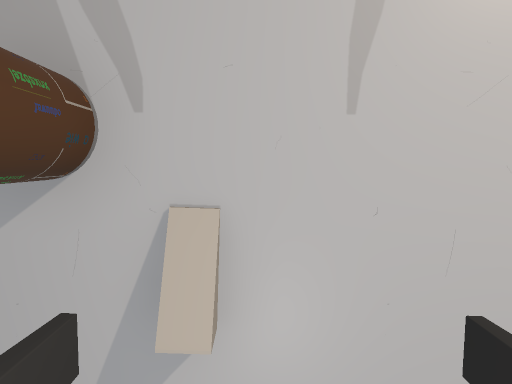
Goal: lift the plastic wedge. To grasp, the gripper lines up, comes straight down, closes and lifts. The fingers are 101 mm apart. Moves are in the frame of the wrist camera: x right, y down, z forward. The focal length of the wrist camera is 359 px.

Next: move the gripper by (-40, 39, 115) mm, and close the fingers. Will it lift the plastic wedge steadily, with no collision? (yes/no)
yes

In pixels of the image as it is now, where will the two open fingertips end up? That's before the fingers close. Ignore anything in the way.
(107, 327) and (281, 328)

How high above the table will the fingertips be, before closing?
23 mm

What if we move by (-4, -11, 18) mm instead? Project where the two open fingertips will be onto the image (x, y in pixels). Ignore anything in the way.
(94, 284) and (417, 286)

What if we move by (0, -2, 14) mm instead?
(101, 317) and (437, 319)
